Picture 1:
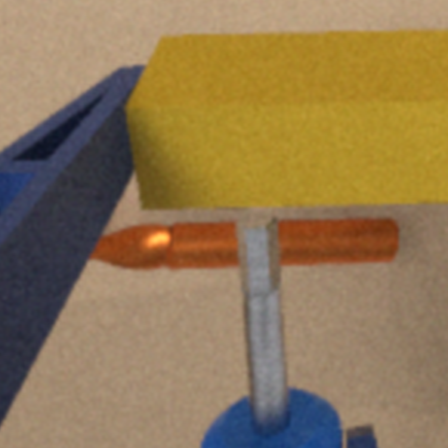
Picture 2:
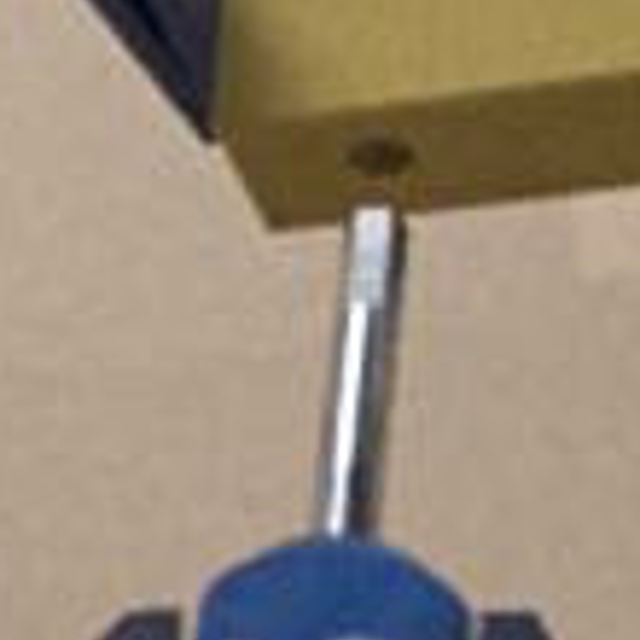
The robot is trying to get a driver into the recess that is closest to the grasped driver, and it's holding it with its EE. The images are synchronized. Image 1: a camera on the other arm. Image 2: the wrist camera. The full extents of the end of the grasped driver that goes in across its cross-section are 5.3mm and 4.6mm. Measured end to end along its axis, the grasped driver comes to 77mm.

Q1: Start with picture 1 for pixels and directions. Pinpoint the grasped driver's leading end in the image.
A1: (256, 218)

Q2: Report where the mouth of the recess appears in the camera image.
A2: (252, 179)

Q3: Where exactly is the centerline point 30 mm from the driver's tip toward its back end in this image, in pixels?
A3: (269, 407)

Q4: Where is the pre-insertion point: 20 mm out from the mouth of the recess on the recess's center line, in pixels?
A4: (266, 299)

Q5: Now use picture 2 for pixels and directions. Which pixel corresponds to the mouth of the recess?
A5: (380, 157)

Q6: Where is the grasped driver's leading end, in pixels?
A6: (377, 224)

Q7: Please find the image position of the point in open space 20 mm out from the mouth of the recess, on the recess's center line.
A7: (370, 372)

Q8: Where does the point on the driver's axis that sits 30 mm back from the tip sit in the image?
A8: (343, 555)

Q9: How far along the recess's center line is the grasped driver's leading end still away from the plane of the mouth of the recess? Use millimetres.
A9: 6.5 mm

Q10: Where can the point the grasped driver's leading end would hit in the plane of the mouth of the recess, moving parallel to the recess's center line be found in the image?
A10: (380, 158)

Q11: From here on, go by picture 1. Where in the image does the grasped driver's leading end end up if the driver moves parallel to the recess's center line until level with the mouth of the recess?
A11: (251, 178)

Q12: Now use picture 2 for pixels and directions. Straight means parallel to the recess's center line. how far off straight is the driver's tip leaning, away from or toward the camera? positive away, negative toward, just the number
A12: +5°

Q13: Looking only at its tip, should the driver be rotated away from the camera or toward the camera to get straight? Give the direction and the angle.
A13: Toward the camera, 5°

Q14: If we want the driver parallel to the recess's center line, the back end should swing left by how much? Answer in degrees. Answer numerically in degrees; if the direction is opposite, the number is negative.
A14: -3

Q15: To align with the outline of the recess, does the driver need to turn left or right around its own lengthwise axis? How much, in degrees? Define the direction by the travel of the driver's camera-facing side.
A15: Unclear from this view: somewhere between 30° left and 1° left. I'd look again from closer, or from another side.

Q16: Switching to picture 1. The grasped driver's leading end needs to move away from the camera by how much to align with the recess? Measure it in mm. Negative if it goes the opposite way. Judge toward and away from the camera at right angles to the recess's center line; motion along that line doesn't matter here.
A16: -0.1
